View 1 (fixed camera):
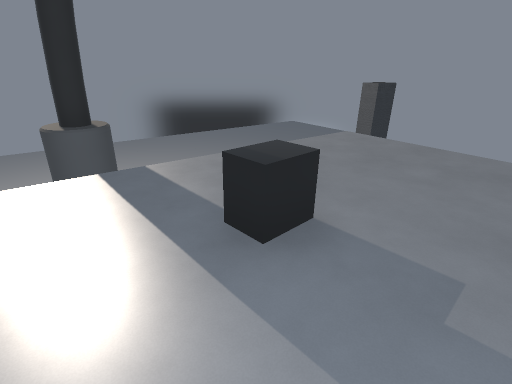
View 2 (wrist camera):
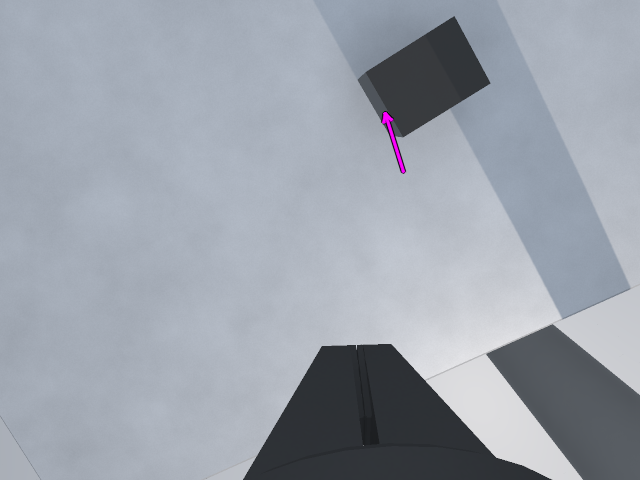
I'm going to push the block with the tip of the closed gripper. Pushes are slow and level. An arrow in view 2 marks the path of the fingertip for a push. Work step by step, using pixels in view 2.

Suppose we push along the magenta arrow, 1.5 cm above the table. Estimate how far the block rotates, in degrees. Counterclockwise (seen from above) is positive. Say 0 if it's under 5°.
Center of mass: (419, 81)
Path: (403, 171) to (385, 113)
Looking along the push, its line passes 2.2 cm left of the center of mass.
Pushing on the left turns it clockwise.
Answer: -22
